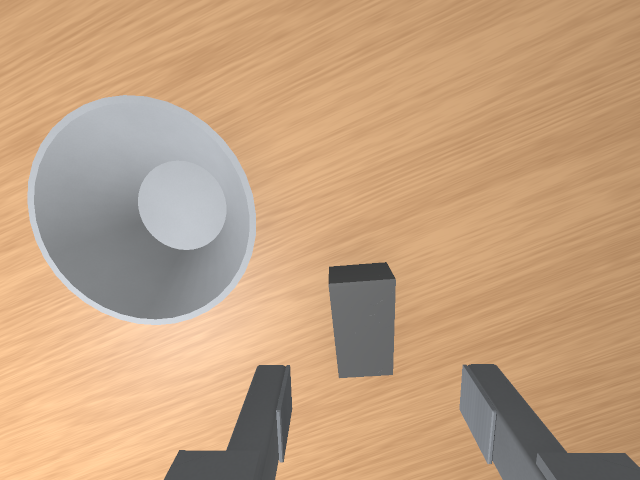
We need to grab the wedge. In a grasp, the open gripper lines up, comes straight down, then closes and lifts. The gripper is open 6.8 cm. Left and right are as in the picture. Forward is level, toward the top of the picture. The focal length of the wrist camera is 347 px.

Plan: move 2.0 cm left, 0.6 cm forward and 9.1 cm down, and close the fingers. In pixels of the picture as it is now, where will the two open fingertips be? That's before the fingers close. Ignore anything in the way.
(277, 290) and (380, 289)

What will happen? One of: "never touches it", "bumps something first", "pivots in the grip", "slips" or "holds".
bumps something first

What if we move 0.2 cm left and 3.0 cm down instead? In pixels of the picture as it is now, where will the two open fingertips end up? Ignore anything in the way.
(294, 348) and (434, 347)

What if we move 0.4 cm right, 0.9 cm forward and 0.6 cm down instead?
(301, 359) and (466, 358)

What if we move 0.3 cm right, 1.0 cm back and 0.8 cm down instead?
(300, 395) and (458, 395)

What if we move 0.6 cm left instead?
(276, 386) and (445, 386)

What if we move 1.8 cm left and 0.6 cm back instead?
(247, 398) and (414, 398)

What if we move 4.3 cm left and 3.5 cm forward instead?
(180, 306) and (355, 304)

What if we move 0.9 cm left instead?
(270, 386) and (438, 386)
